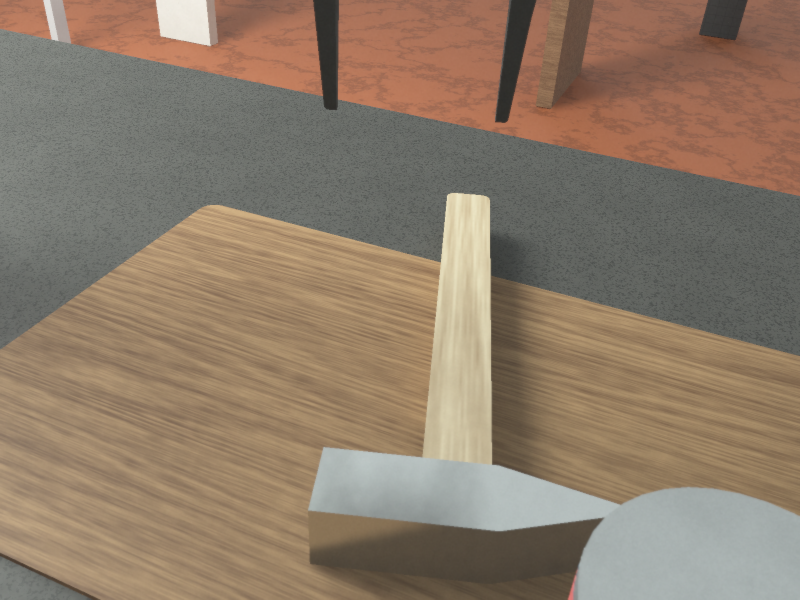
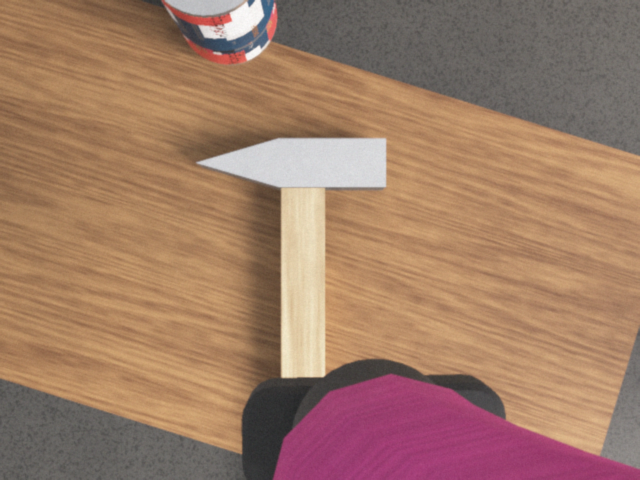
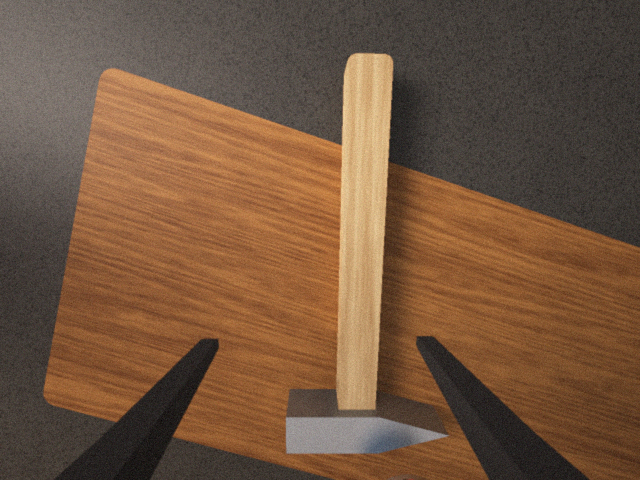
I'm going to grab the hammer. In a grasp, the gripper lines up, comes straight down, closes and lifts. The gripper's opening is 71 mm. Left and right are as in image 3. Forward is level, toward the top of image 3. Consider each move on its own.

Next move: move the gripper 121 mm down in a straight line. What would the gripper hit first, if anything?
The hammer

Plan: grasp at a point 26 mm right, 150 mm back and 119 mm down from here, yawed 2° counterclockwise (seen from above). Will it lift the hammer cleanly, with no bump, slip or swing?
No
